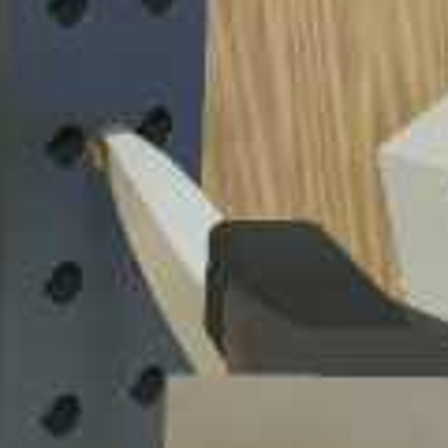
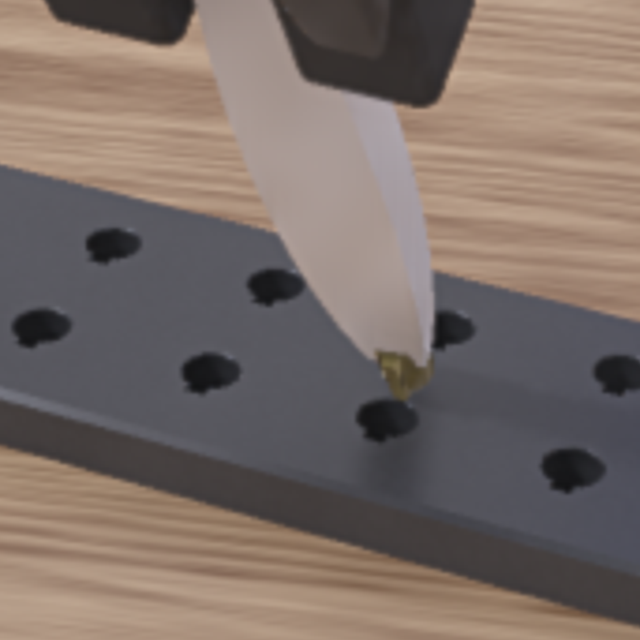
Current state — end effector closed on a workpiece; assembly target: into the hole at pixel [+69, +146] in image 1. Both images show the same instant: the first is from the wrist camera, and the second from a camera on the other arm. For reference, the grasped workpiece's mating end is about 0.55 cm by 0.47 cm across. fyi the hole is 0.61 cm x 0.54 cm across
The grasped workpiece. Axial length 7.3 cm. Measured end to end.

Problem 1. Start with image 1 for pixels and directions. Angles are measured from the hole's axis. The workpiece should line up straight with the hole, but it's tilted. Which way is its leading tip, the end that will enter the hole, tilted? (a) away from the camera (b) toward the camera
a
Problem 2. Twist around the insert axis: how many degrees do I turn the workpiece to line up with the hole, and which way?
7°, clockwise
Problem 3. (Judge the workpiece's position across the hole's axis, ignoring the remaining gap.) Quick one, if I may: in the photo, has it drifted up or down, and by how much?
Up, 2.1 mm
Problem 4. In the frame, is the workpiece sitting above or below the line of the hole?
Above
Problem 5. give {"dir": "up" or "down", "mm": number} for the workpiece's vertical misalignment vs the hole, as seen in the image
{"dir": "up", "mm": 2.1}
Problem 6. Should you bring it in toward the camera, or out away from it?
In toward the camera
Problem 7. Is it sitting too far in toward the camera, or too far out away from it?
Too far out away from it
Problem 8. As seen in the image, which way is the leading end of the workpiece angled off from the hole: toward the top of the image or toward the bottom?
top
